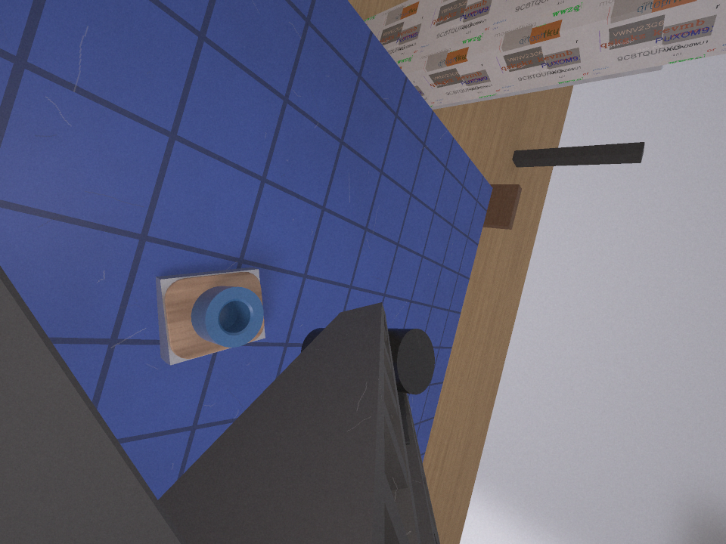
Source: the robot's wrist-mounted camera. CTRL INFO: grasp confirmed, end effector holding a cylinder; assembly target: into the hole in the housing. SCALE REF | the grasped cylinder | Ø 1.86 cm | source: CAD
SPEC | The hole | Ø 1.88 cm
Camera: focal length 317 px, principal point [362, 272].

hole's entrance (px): [236, 316]
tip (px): [320, 351]
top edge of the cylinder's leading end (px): [325, 328]
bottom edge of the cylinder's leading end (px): [316, 376]
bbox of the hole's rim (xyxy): [220, 300, 251, 333]
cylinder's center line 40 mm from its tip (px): [401, 359]
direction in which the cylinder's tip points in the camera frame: [-0.71, 0.12, 0.70]
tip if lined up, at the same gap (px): [332, 335]
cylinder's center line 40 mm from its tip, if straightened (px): [406, 372]
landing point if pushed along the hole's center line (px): [225, 328]
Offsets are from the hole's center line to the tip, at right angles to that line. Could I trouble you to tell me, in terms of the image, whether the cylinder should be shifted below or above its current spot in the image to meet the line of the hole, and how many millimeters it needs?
Above, 7.3 mm
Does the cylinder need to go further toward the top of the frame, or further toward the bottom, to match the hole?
Further toward the top
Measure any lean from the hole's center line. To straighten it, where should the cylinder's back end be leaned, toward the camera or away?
It should be leaned away from the camera.
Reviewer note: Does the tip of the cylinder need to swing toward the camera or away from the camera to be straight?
The tip needs to swing 5° toward the camera.
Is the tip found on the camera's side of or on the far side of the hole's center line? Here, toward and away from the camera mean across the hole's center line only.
camera's side
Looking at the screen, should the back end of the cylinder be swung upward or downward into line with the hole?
downward
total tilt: 7 degrees
